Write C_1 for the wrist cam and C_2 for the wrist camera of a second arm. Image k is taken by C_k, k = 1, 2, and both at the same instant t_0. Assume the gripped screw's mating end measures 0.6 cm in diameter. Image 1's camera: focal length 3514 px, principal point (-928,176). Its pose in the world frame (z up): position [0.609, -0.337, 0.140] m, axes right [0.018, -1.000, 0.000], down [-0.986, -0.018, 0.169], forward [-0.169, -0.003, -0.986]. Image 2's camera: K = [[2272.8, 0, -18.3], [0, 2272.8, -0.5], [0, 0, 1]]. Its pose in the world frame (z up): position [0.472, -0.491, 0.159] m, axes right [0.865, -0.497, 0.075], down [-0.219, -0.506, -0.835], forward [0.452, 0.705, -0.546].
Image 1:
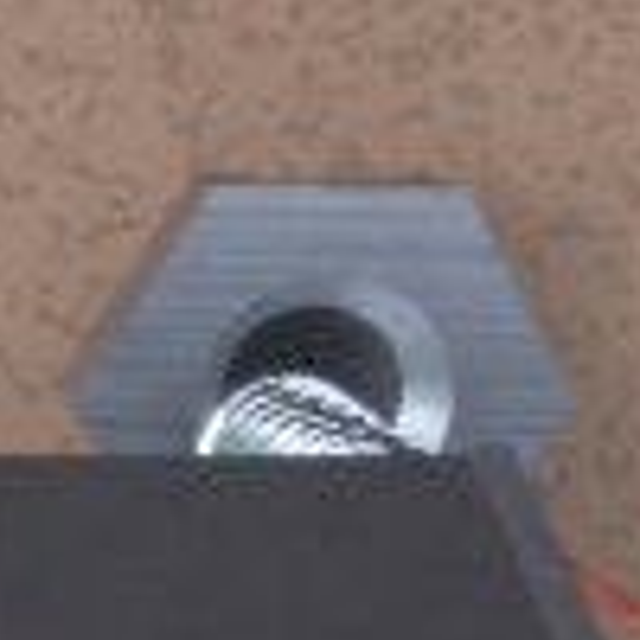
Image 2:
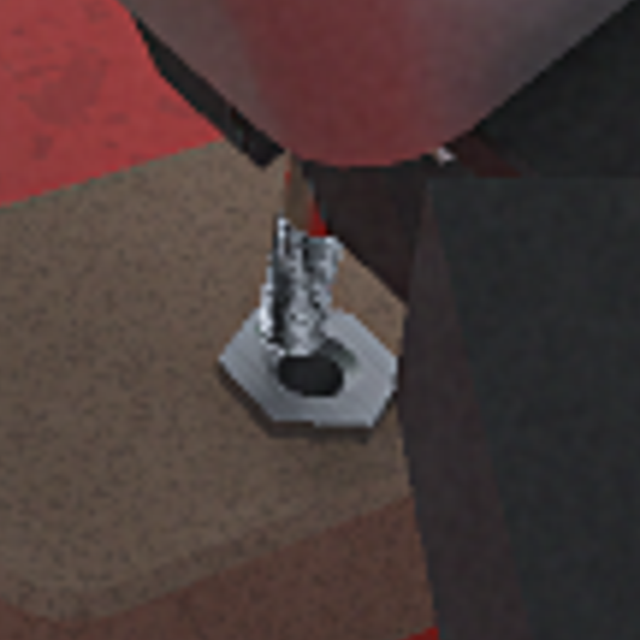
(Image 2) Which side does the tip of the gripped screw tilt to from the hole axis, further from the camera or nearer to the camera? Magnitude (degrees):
Further, 6°

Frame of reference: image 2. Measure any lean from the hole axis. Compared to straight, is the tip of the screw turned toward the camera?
No
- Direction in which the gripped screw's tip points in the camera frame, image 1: [-0.08, -0.24, 0.97]

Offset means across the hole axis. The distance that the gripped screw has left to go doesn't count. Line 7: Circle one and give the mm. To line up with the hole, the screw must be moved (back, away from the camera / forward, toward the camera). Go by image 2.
Forward, toward the camera, 0.7 mm

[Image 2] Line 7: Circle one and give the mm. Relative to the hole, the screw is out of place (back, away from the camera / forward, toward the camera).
Back, away from the camera, 0.7 mm
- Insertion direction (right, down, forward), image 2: [-0.07, 0.83, 0.55]
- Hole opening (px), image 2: (312,364)
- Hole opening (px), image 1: (323,401)
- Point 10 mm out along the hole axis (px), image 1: (437,476)
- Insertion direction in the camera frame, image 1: [0.00, -0.17, 0.99]

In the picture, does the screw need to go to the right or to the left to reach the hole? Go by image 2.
It needs to go to the right.
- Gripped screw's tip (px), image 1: (280,456)
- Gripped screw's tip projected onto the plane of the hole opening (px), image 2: (285,353)
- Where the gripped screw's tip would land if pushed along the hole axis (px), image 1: (255,438)
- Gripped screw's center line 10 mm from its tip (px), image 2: (305,253)
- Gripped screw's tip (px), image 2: (289,332)

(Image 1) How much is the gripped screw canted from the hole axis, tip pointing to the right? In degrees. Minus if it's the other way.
-4

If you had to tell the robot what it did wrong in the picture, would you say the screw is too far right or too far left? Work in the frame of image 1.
I'd say it's too far left.

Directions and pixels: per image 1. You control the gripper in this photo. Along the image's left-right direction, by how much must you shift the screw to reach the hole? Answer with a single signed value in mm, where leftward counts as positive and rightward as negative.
-2.2 mm
